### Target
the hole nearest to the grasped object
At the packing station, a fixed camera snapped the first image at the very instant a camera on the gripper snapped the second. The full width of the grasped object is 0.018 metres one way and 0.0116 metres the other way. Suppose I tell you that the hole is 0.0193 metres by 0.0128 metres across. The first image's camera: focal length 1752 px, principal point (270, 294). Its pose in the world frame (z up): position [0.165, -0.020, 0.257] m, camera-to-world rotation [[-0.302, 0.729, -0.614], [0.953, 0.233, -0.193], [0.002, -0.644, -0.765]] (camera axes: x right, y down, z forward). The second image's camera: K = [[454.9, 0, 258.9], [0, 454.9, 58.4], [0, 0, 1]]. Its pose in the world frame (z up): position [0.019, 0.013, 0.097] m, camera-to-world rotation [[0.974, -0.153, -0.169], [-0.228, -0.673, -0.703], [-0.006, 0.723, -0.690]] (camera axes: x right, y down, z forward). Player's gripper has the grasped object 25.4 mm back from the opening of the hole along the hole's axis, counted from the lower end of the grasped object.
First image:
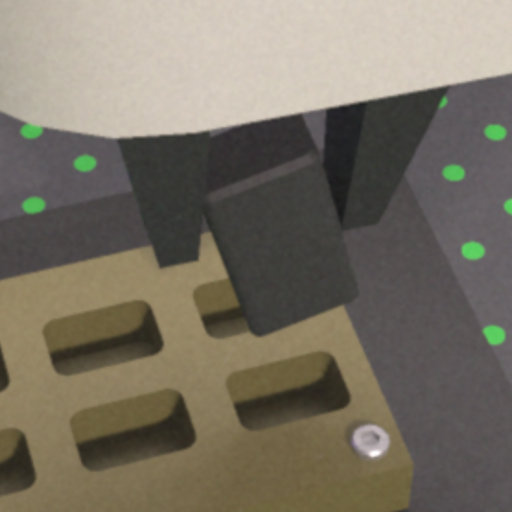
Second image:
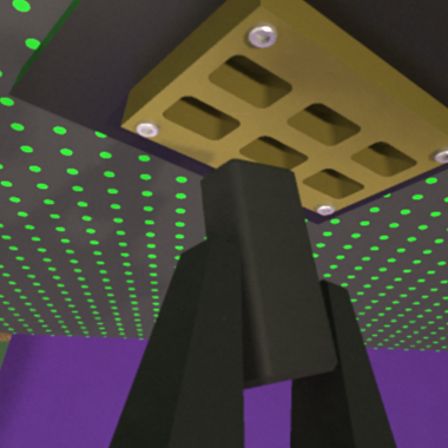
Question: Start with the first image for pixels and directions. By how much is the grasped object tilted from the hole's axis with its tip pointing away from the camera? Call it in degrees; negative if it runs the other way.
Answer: +5
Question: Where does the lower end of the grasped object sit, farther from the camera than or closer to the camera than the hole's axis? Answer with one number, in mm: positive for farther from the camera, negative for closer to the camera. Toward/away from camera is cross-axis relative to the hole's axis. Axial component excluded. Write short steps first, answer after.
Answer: The first image: tip at (297, 294), hole at (288, 390)
The second image: tip at (247, 173), hole at (250, 83)
Let g be the gap along the axis, d the offset away from the first image's camera, and s the offset to the right in the first image
s ≈ 1.2 mm
In the first image it looks 14.9 mm out along the axis: 0.6 g + 0.8 d = 14.9
In the second image it looks -0.2 mm across the axis (right is positive): -0.86 d - 0.52 s = -0.2
Solving: g = 25.5 mm, d = -0.5 mm
So: -0.5
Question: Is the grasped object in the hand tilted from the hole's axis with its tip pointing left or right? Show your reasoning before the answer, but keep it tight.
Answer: Tip at (297, 294)
30 mm back along its center line: (256, 174)
If it were straight, that would be at (300, 158)
The difference has a component of 44.0 px left
At about 7.06 px/mm, that's 44.0 / 7.06 = 6.2 mm
Its rear end leans asin(6.2 / 30) = 12° that way, so its tip points right
So: right
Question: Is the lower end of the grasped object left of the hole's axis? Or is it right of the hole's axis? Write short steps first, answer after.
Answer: Tip at (297, 294), hole at (288, 390)
Gap along the axis ≈ 25.4 mm
Pushed straight in, it lands at (295, 393)
Its miss has a component of 7.4 px right
Scale that way ≈ 6.01 px/mm
Offset = 7.4 / 6.01 = 1.2 mm
So: right
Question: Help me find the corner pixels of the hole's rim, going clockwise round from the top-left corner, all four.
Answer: (221, 374), (330, 347), (355, 405), (244, 434)
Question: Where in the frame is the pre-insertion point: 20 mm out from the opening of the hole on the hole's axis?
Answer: (289, 313)
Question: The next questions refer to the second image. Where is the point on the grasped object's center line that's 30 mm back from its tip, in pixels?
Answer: (275, 341)
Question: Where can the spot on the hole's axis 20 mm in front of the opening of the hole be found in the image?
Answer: (249, 153)
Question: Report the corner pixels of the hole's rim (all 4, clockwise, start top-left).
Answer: (203, 78), (237, 51), (297, 87), (262, 111)
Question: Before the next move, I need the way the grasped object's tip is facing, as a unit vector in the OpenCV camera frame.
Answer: [-0.17, -0.80, 0.57]
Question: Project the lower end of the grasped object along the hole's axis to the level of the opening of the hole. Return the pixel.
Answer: (250, 79)
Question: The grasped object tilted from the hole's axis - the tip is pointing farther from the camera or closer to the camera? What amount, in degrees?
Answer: closer, 8 deg
